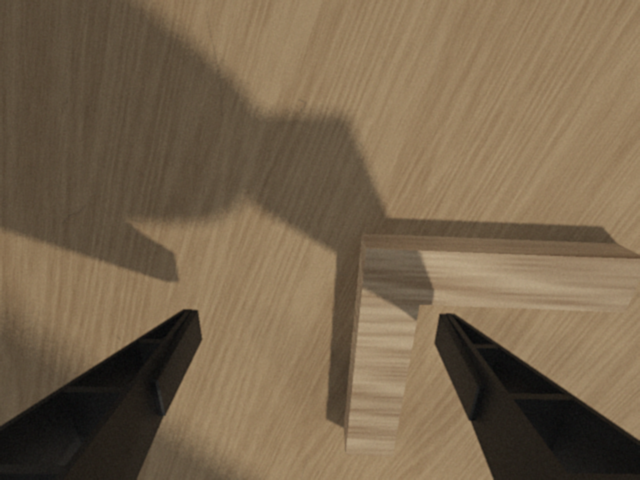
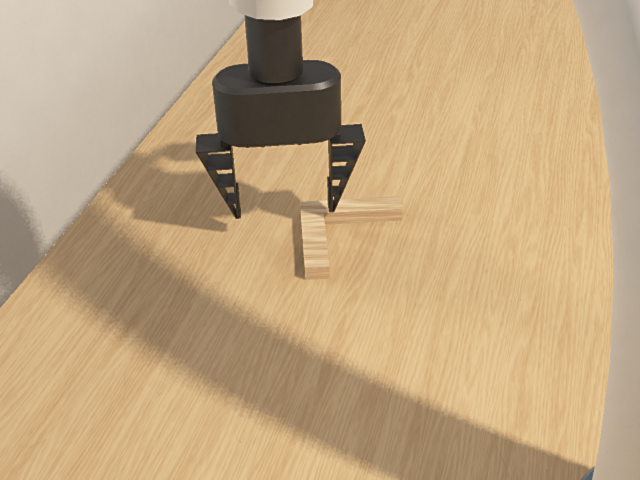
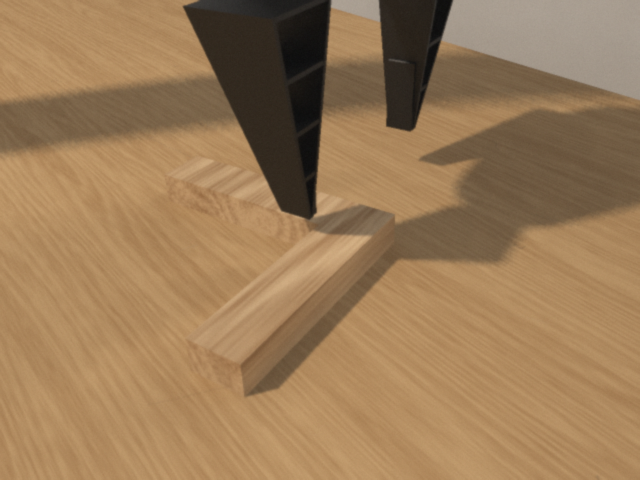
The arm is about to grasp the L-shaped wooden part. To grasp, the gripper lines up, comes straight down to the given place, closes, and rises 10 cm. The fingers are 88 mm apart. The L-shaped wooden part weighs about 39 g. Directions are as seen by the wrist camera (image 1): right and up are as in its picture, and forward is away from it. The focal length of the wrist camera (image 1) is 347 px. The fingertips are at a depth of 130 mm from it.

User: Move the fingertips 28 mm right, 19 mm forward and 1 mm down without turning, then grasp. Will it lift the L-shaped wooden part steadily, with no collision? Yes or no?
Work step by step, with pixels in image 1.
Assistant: Open fingertips: (280, 315) and (485, 319)
Their height above the table: 6 mm
Way in: clear.
The fingers overlap it by 9 mm from their tips.
Width at the pads: 22 mm
Once gripped, the pads press on it head-on.
Weight: about 39 g
Center of mass: (434, 323), 22 mm horizontally from the middle of where it's gripped
The pads can hold that.
Answer: Yes

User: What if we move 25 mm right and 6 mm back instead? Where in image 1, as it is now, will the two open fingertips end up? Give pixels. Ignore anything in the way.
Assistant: (264, 328) and (510, 332)

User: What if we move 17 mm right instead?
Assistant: (245, 324) and (480, 328)
